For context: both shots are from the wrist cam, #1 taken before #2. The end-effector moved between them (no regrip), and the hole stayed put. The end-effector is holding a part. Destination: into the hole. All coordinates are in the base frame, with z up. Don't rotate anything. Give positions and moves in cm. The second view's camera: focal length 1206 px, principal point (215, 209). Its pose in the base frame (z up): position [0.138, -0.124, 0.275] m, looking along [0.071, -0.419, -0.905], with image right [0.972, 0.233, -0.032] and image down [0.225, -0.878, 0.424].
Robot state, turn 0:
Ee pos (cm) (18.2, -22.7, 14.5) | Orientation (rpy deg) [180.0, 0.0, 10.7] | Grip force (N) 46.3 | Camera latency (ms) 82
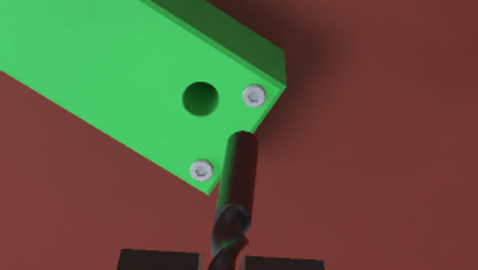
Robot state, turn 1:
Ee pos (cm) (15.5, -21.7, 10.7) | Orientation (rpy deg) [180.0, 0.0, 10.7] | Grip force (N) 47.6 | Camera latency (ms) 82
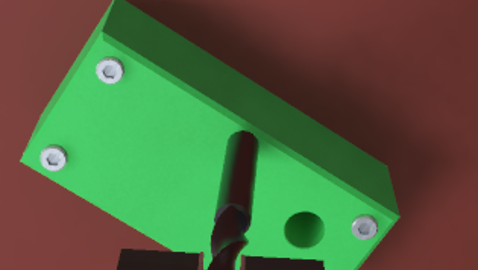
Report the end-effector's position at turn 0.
(18.2, -22.7, 14.5)
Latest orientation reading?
[180.0, 0.0, 10.7]
